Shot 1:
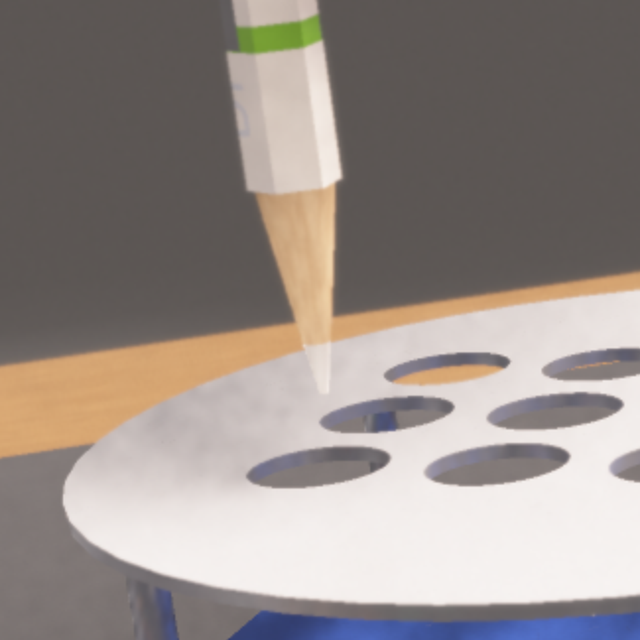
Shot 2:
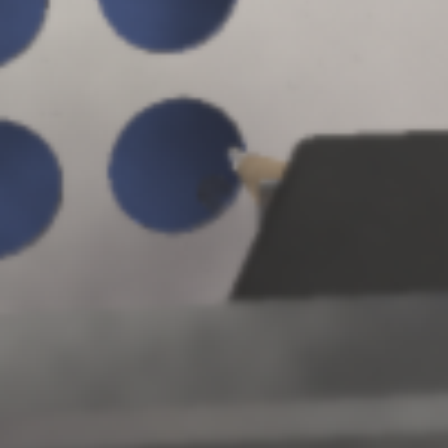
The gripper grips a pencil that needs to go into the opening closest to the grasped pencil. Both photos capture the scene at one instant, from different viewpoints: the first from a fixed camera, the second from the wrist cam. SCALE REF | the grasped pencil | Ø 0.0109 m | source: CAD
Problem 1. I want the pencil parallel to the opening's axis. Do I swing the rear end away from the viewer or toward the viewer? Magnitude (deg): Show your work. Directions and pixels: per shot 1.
If it were straight, the pencil would be seen about 76° from end-on
It's seen about 75° from end-on
Its rear end leans 76 - 75 = 1° toward the viewer, so its leading end points away from the viewer
Answer: Away, 1°
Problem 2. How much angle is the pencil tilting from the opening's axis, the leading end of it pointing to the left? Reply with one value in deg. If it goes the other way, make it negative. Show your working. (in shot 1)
Leading end at (324, 392)
30 mm back along its center line: (288, 141)
If it were straight, that would be at (288, 140)
The difference has a component of 0.2 px to the right
At about 8.79 px/mm, that's 0.2 / 8.79 = 0.0 mm
Its rear end leans asin(0.0 / 30) = 0° that way
Answer: 0
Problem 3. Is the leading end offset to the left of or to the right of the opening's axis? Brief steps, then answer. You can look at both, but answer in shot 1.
Leading end at (324, 392), opening at (319, 466)
Gap along the axis ≈ 10.3 mm
Pushed straight in, it lands at (336, 475)
Its miss has a component of 15.7 px to the right
Scale that way ≈ 8.33 px/mm
Offset = 15.7 / 8.33 = 1.9 mm
Answer: Right
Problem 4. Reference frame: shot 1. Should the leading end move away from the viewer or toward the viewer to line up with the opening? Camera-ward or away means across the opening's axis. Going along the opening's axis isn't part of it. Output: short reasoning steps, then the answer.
Shot 1: leading end at (324, 392), opening at (319, 466)
Shot 2: leading end at (233, 154), opening at (179, 166)
Let g be the gap along the axis, d the offset away from shot 1's camera, and s the offset to the right in shot 1
s ≈ 1.9 mm
In shot 1 it looks 8.6 mm out along the axis: 0.96 g + 0.26 d = 8.6
In shot 2 it looks -5.4 mm across the axis (down is positive): 0.96 d - 0.28 s = -5.4
Solving: g = 10.3 mm, d = -5.1 mm
Answer: Away
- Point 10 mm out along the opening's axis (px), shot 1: (307, 387)
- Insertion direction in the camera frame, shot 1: [0.09, 0.94, 0.33]
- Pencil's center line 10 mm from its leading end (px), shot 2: (262, 176)
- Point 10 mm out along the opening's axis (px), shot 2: (202, 188)
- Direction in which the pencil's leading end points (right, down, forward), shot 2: [-0.47, -0.26, 0.85]
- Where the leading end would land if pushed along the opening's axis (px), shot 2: (208, 133)
